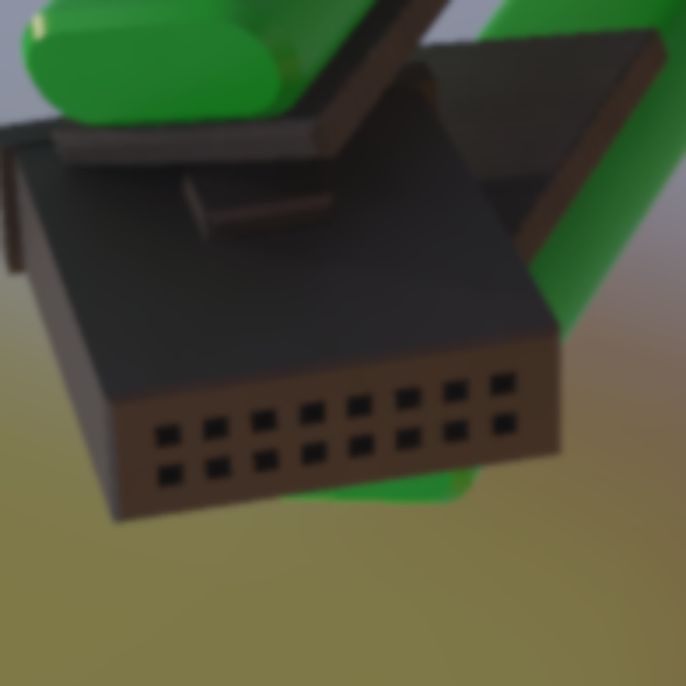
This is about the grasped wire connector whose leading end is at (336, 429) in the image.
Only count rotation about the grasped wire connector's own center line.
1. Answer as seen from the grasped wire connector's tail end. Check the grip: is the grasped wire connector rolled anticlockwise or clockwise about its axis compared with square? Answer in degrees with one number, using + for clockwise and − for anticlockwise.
-18
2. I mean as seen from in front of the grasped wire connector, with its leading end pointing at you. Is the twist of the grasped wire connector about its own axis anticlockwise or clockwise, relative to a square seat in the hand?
Clockwise
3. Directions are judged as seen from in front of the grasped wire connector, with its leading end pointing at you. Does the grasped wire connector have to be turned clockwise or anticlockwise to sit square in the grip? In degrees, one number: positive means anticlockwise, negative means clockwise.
18
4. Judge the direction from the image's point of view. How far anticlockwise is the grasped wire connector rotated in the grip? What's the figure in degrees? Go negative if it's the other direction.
-18
